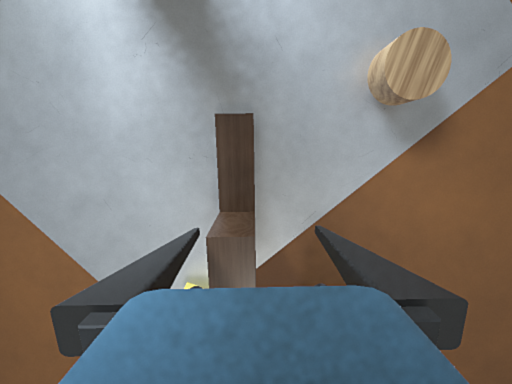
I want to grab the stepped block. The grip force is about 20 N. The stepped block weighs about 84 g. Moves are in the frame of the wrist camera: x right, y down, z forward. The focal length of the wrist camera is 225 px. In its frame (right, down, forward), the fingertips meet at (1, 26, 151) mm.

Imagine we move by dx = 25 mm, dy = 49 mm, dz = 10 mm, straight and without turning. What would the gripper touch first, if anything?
The stepped block

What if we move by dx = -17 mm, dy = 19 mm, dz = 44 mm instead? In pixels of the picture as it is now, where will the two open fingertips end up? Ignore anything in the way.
(192, 244) and (281, 243)

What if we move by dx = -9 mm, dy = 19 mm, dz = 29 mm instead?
(197, 248) and (293, 246)

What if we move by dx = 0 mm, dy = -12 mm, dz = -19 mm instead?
(191, 216) and (323, 214)

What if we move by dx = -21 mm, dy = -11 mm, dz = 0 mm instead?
(168, 215) and (283, 213)

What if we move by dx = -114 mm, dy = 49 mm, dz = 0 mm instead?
(30, 304) and (144, 302)

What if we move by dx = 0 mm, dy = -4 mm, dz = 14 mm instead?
(204, 221) and (309, 219)

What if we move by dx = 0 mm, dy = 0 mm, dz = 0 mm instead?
(199, 232) and (314, 229)
